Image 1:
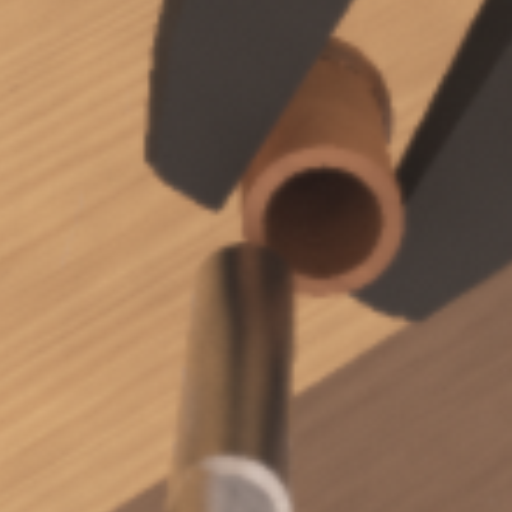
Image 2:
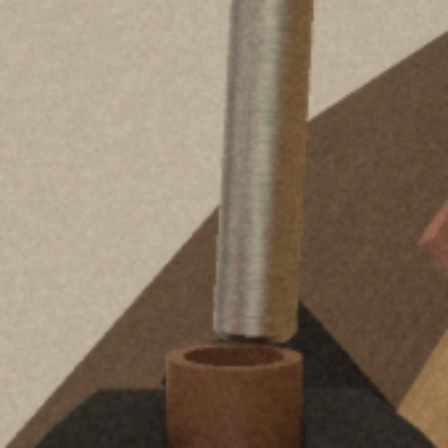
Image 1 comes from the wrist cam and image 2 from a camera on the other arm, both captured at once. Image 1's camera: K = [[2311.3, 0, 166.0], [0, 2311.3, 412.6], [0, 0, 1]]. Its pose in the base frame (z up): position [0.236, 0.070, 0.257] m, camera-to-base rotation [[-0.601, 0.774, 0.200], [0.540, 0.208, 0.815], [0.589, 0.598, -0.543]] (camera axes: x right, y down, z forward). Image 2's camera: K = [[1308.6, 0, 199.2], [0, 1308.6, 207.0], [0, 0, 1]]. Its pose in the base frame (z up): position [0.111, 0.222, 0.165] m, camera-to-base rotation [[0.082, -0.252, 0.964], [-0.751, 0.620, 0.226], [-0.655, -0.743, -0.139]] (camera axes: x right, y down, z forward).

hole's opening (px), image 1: (322, 223)
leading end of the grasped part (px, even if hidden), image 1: (244, 286)
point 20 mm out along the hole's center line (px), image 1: (334, 303)
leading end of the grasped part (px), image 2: (254, 338)
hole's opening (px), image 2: (233, 356)
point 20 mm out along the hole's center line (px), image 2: (234, 190)
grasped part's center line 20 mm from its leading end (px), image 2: (262, 182)
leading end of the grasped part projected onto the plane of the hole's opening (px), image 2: (254, 341)
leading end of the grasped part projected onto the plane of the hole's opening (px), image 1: (244, 284)
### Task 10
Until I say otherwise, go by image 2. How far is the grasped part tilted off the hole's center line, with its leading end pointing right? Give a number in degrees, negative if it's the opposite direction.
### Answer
-3
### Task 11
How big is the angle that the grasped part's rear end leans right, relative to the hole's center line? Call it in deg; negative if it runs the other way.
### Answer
3
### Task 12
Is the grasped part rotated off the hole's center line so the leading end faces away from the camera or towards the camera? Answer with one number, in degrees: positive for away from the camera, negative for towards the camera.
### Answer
-2
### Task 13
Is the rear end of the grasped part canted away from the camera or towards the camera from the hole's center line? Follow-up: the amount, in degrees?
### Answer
2° away
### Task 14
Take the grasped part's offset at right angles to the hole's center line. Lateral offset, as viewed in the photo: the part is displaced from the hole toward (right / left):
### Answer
Right
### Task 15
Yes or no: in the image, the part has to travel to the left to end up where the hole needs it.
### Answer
Yes
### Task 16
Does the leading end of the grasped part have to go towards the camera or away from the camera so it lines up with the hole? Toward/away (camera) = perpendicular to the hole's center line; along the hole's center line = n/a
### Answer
towards
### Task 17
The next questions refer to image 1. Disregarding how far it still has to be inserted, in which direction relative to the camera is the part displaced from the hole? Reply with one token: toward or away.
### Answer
away
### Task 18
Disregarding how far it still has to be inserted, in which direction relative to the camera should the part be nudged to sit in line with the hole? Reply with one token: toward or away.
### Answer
toward
